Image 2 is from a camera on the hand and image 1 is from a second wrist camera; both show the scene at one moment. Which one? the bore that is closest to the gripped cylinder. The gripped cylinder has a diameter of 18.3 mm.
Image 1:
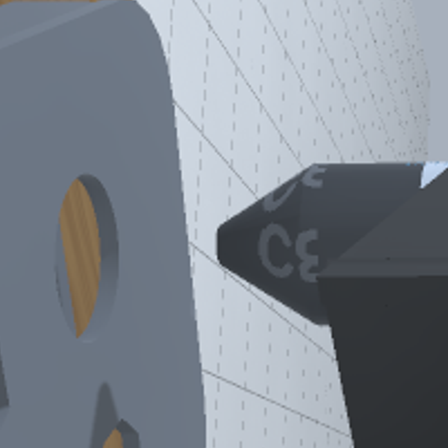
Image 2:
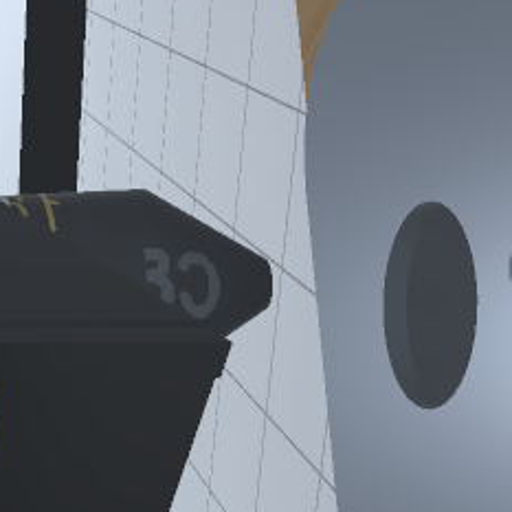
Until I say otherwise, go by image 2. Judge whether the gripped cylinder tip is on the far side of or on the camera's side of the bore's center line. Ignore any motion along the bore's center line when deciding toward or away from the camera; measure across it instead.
far side
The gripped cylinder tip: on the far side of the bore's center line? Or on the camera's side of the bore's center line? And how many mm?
far side, 1.6 mm
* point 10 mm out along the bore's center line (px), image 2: (317, 308)
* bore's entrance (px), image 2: (426, 305)
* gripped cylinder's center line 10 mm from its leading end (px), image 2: (155, 288)
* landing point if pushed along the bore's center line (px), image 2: (419, 280)
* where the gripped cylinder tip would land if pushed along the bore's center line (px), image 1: (96, 243)
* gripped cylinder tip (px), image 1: (221, 245)
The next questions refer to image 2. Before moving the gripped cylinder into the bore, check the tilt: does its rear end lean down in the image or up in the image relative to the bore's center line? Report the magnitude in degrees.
down, 2 degrees
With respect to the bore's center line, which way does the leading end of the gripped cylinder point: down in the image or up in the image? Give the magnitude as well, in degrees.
up, 2 degrees
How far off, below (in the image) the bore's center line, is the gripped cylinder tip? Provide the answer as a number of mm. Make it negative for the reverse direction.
-2.3
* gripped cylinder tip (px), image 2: (264, 283)
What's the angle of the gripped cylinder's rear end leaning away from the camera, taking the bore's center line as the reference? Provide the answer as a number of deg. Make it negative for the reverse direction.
1
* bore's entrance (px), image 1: (89, 258)
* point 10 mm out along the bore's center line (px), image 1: (178, 260)
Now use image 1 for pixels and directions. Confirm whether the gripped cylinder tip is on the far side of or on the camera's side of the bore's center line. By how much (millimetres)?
far side, 2.2 mm
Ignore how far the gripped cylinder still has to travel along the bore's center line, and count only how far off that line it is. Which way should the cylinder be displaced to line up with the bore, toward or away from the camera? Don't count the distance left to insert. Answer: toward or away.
toward
